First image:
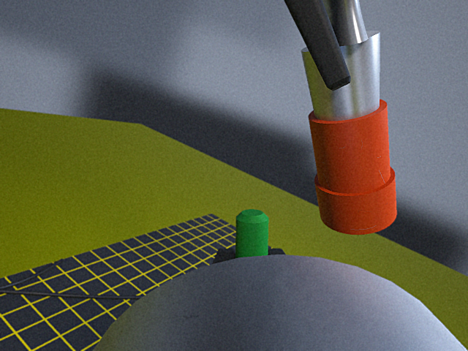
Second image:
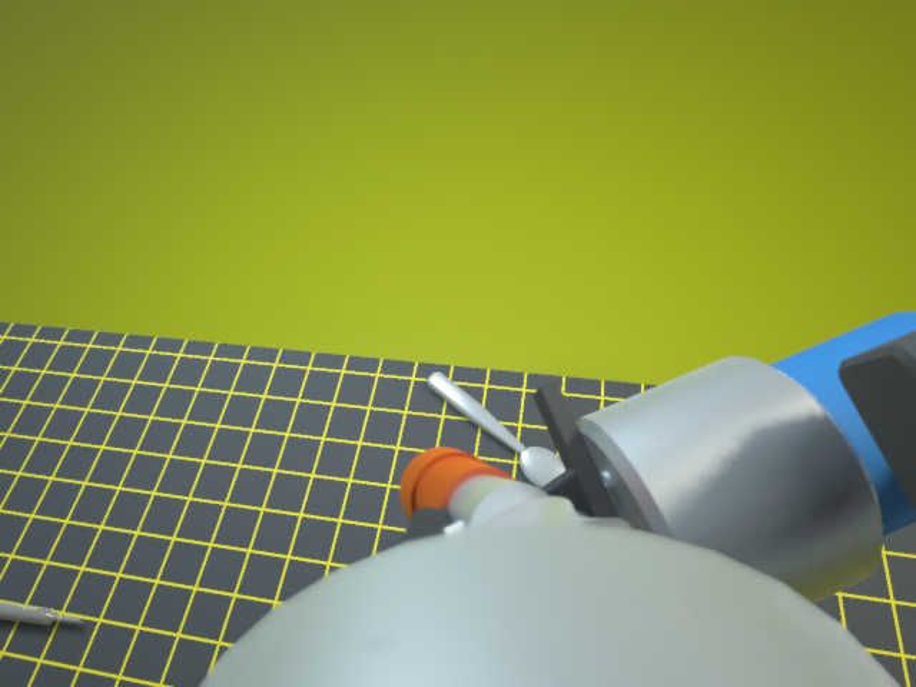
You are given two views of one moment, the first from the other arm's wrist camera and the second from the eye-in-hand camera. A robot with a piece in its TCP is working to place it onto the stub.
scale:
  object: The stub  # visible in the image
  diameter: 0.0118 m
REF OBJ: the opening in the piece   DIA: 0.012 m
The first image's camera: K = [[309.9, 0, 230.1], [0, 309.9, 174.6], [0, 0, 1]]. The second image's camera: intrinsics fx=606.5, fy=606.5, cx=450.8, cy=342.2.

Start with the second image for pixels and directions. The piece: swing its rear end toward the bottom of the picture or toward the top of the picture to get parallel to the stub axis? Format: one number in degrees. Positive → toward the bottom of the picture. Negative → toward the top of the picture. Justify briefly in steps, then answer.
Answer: Leading end at (440, 489)
30 mm back along its center line: (478, 511)
If it were straight, that would be at (432, 491)
The difference has a component of 20.8 px toward the bottom of the picture
At about 4.82 px/mm, that's 20.8 / 4.82 = 4.3 mm
Its rear end leans asin(4.3 / 30) = 8° that way, so its leading end points toward the top of the picture
=> -8
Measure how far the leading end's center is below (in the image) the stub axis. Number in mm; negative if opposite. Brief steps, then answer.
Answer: Leading end at (440, 489), stub at (441, 628)
Gap along the axis ≈ 4.0 mm
Pushed straight on, it lands at (441, 489)
Its miss has a component of 138.7 px toward the top of the picture
Scale that way ≈ 4.02 px/mm
Offset = 138.7 / 4.02 = 34.5 mm
=> -34.5
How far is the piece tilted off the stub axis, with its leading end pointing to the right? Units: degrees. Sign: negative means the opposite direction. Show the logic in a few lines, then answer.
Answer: Leading end at (440, 489)
30 mm back along its center line: (478, 511)
If it were straight, that would be at (432, 491)
The difference has a component of 45.7 px to the right
At about 4.66 px/mm, that's 45.7 / 4.66 = 9.8 mm
Its rear end leans asin(9.8 / 30) = 19° that way, so its leading end points to the left
=> -19
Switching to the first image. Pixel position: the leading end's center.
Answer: (356, 212)
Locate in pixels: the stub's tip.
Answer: (252, 212)
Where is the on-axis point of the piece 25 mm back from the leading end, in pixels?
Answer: (349, 139)
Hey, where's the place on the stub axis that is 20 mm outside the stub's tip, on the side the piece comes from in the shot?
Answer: (252, 156)
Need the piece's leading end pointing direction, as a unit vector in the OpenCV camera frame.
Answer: [0.26, 0.87, 0.42]
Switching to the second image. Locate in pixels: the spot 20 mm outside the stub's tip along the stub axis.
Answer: (435, 649)
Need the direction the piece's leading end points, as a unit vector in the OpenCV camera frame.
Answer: [-0.28, 0.07, 0.96]
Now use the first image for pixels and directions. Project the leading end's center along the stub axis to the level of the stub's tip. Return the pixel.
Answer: (355, 224)
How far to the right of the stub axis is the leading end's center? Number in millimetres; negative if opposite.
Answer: 34.1
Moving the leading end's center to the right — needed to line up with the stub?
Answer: No
